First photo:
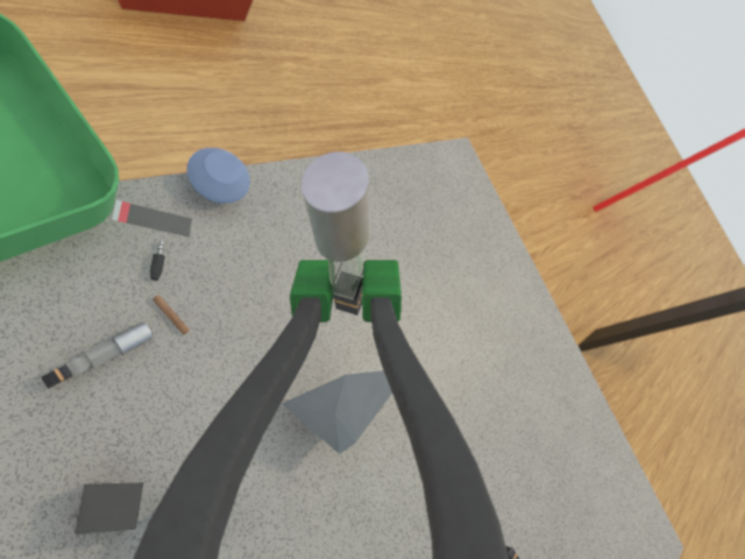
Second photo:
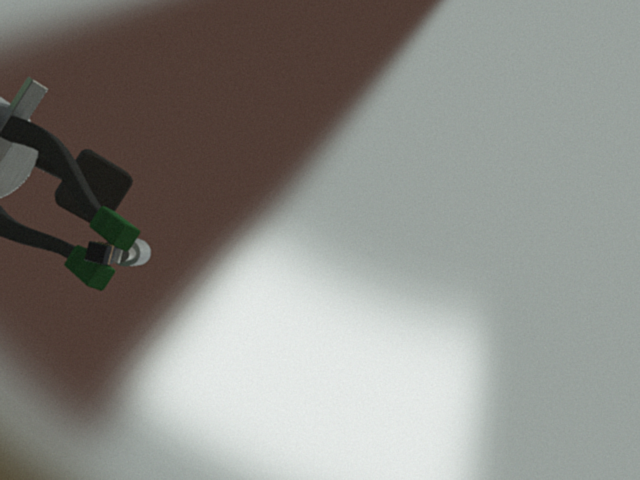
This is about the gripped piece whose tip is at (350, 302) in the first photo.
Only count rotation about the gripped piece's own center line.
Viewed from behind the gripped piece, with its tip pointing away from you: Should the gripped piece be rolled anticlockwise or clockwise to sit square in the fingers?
anticlockwise
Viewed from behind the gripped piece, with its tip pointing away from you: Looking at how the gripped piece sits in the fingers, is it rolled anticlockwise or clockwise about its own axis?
clockwise
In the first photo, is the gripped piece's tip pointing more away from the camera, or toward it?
away
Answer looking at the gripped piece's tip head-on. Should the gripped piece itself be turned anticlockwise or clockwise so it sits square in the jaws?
clockwise
